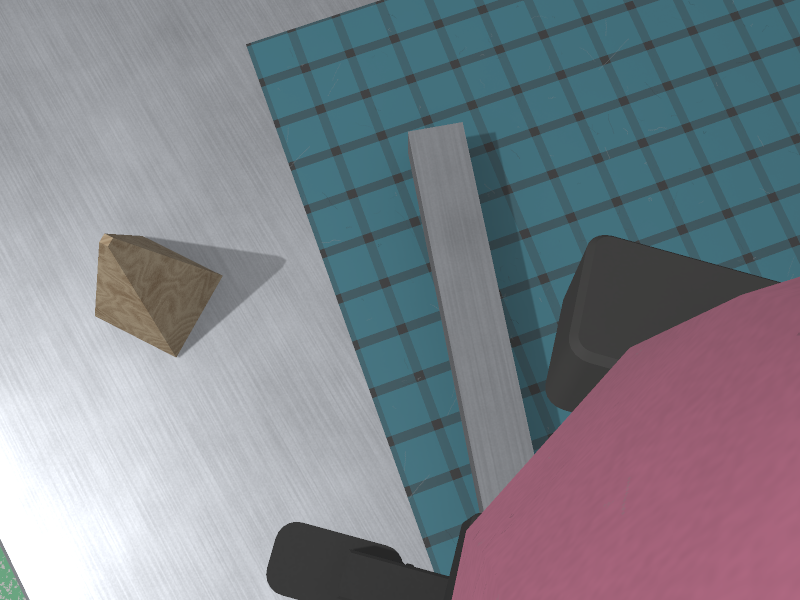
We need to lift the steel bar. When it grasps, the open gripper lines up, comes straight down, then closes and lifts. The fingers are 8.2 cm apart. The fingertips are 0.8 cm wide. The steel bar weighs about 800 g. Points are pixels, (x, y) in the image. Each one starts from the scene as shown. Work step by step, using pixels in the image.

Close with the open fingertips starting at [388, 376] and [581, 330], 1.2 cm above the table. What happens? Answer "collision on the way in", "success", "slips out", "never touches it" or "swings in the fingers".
Way in: clear.
The fingers overlap it by 1.0 cm from their tips.
Width at the pads: 2.3 cm
Once gripped, the pads press on it head-on.
Weight: about 800 g
Center of mass: [478, 351], 0.2 cm horizontally from the middle of where it's gripped
The pads can hold that.
Answer: success

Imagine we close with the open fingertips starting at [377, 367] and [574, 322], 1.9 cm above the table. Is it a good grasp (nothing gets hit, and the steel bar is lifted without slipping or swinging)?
Way in: clear.
The fingers overlap it by 0.3 cm from their tips.
Width at the pads: 2.4 cm
Once gripped, the pads press on it head-on.
Weight: about 800 g
Center of mass: [478, 351], 0.1 cm horizontally from the middle of where it's gripped
The pads can hold that.
Answer: Yes.
